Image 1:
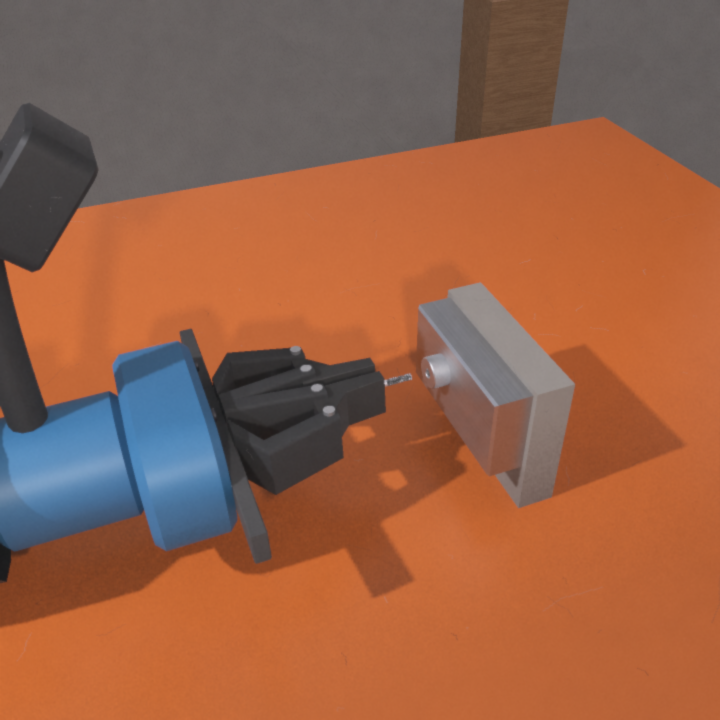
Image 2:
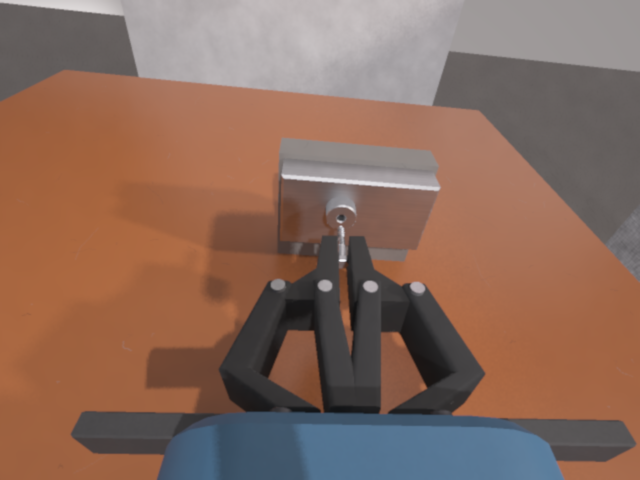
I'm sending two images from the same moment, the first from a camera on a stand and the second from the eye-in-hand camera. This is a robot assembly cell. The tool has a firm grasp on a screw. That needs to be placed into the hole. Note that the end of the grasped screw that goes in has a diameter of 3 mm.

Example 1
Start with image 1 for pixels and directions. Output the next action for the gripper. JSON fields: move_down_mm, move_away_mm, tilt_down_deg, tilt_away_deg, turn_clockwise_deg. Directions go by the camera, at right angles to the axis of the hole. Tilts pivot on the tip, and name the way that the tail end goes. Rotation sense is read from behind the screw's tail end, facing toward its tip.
{"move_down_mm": 0.5, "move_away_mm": -0.5, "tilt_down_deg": 0, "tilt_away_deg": -1, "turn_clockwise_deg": 0}
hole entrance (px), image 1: [427, 373]
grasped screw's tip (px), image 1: [410, 376]
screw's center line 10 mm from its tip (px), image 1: [388, 382]
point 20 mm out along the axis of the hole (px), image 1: [383, 384]
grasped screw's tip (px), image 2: [340, 228]
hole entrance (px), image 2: [341, 218]
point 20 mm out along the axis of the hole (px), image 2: [343, 248]
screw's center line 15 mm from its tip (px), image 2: [341, 252]
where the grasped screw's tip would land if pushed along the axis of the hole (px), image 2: [339, 218]
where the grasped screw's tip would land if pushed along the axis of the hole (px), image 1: [426, 372]
